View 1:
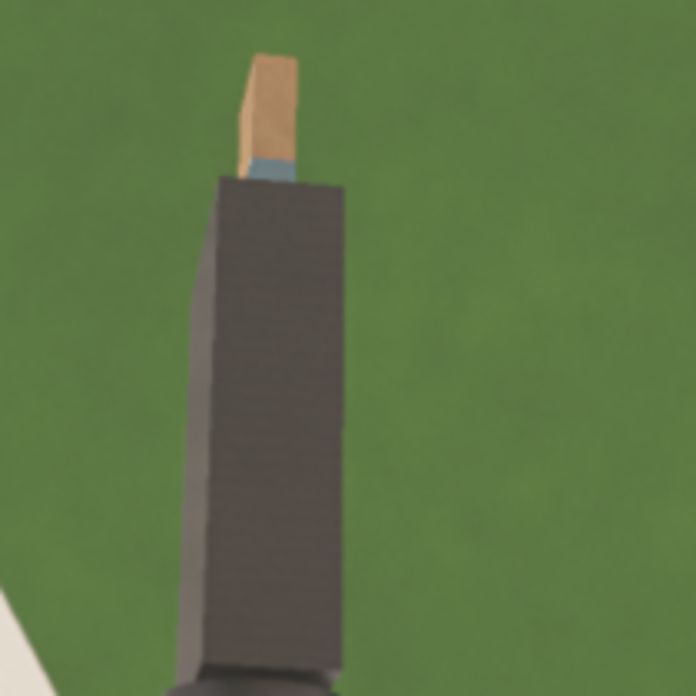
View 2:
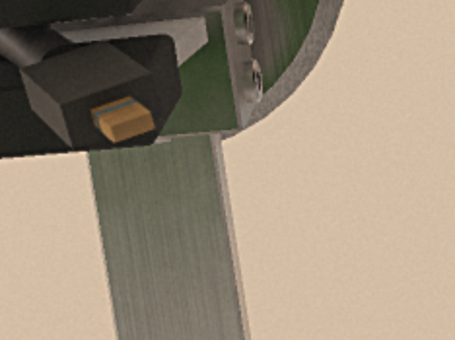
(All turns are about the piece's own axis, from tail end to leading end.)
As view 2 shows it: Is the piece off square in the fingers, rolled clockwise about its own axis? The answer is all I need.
No
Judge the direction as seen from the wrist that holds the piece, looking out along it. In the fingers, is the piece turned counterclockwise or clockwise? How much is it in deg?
Clockwise, 7°
